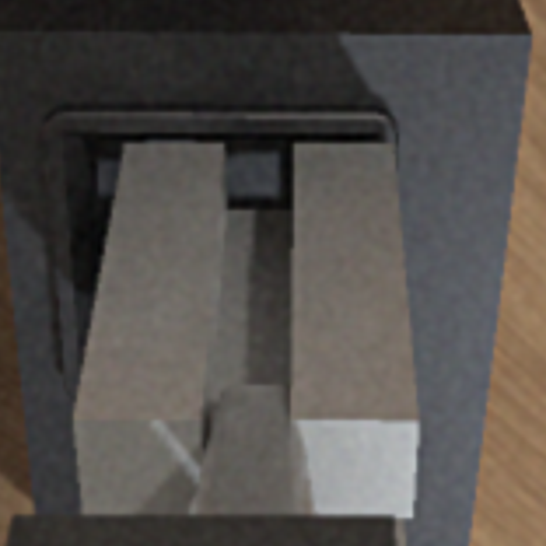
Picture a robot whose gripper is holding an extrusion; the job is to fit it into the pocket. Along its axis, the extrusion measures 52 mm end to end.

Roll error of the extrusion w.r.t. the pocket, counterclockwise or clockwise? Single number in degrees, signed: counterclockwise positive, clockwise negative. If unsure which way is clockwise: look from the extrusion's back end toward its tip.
1
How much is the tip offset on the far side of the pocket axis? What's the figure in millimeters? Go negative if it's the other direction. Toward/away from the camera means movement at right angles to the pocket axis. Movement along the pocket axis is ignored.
-2
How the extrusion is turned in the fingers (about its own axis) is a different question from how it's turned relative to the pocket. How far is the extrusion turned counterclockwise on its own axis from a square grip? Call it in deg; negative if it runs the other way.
0
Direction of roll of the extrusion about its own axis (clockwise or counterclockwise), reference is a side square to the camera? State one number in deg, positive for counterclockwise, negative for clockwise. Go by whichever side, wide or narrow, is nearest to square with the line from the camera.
3
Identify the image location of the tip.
[260, 259]
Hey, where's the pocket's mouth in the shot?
[222, 268]
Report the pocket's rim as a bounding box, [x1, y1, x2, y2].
[80, 148, 361, 377]
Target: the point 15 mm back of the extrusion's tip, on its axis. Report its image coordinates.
[257, 330]
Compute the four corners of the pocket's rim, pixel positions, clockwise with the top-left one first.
[80, 148], [361, 149], [348, 376], [95, 377]
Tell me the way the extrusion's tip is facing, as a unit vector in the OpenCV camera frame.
[0.00, -0.63, 0.78]
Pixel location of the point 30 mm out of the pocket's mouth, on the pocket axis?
[222, 422]
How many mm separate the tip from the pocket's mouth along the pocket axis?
1 mm
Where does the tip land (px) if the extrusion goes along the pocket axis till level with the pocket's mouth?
[260, 255]
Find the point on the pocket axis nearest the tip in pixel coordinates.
[222, 272]
